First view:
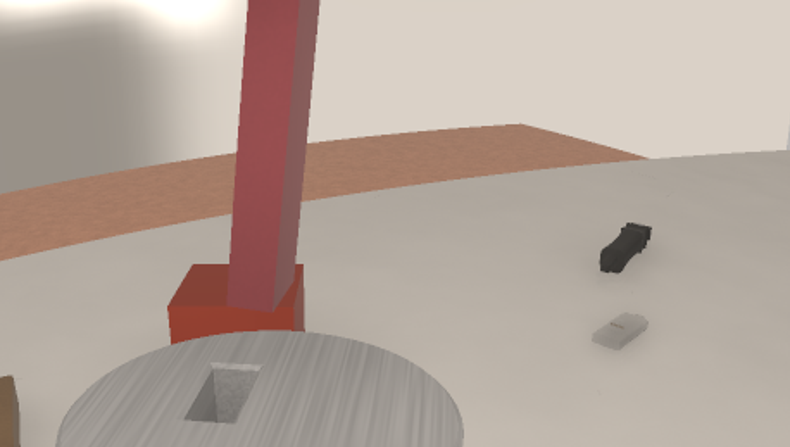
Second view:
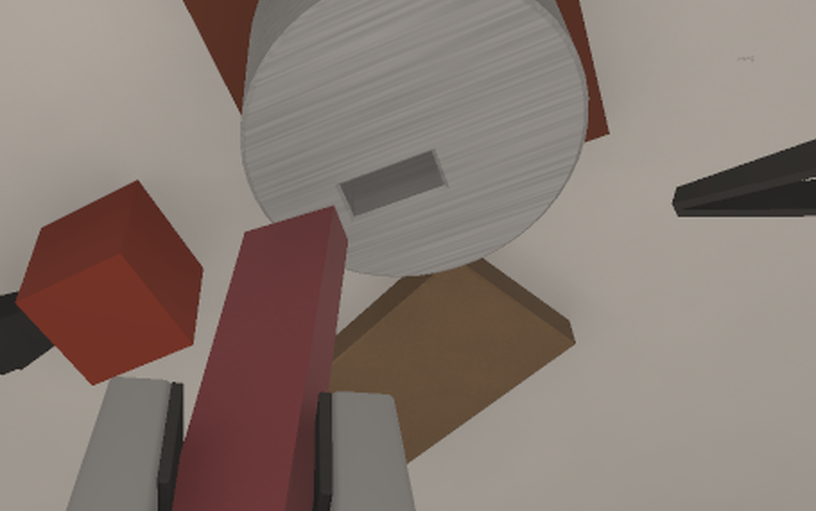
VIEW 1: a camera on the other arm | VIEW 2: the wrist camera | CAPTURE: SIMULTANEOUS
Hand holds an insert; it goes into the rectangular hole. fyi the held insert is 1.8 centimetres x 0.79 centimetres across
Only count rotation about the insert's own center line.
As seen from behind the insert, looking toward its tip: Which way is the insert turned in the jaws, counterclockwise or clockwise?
Counterclockwise
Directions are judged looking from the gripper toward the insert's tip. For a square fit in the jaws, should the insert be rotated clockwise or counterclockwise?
Clockwise
